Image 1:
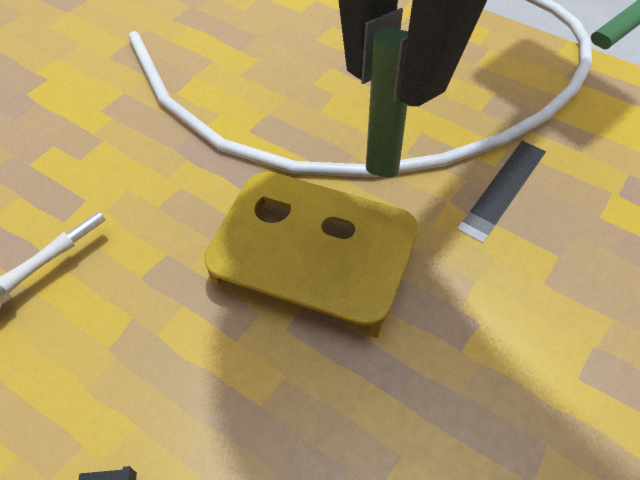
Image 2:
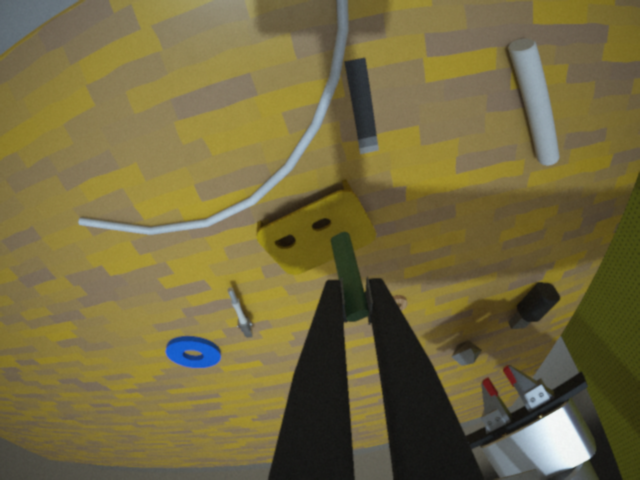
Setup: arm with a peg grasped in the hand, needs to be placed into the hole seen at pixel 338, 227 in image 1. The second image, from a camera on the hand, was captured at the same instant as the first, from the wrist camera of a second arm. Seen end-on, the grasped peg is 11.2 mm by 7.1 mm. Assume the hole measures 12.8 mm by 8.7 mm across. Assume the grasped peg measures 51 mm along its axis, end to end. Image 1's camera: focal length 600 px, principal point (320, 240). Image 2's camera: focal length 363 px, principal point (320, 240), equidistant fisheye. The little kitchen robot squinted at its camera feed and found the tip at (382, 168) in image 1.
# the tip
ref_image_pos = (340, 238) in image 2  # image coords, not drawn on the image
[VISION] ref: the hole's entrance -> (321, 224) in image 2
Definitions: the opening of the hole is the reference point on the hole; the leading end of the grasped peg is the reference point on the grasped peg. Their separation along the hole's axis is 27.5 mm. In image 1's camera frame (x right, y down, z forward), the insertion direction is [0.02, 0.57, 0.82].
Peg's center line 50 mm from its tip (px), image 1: (394, 41)
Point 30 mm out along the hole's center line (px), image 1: (338, 173)
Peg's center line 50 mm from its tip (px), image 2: (357, 314)
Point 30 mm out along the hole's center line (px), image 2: (328, 259)
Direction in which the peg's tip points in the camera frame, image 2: [-0.12, -0.69, 0.72]
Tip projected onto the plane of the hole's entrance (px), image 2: (332, 206)
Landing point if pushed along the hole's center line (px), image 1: (377, 217)
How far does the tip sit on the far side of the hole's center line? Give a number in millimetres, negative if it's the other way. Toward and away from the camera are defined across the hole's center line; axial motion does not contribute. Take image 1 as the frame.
5.3
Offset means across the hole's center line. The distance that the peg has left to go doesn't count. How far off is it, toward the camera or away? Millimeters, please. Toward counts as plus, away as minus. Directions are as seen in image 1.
-5.3 mm
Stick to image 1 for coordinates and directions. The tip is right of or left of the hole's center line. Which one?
Right
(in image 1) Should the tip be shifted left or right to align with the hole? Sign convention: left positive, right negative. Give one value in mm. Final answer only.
14.2
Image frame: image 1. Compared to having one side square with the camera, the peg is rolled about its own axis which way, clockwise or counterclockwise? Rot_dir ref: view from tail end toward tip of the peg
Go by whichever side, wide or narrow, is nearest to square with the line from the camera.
Clockwise
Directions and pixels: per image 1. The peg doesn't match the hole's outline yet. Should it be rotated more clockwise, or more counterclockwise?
It should be rotated more clockwise.
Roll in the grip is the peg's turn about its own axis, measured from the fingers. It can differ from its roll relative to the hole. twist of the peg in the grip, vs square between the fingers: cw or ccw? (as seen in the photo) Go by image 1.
ccw
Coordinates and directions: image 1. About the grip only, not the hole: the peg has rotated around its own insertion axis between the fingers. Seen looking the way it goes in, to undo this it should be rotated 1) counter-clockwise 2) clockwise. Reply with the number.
2
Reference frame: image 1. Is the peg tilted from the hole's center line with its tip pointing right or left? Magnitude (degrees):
0°
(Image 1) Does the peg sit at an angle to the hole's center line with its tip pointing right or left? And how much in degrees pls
0°
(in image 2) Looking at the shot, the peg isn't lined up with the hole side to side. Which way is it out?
Right
